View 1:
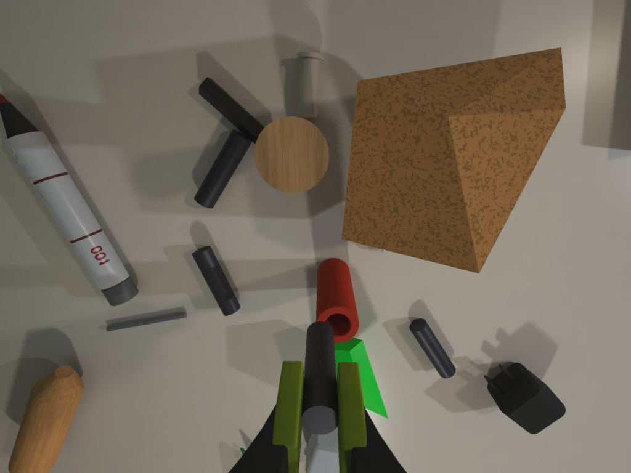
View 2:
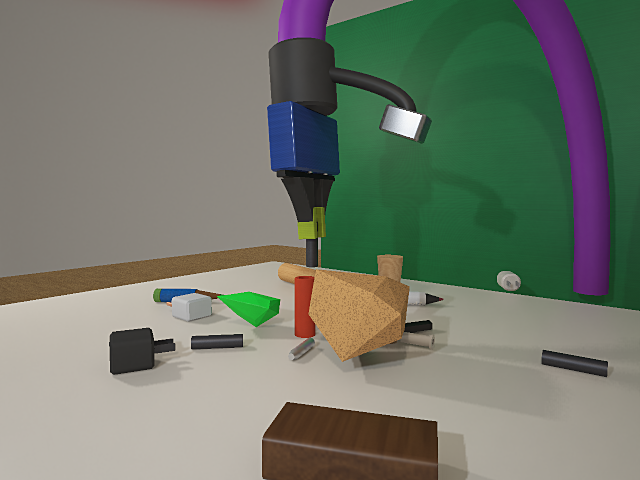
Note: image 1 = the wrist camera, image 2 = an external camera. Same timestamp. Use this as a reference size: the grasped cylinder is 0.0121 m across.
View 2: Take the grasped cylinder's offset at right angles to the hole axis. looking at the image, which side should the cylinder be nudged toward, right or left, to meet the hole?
left

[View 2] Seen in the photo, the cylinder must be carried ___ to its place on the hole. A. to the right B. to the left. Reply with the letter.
B

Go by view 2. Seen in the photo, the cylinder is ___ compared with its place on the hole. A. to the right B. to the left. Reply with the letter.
A

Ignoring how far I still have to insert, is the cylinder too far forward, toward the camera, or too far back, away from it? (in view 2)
It's too far back.
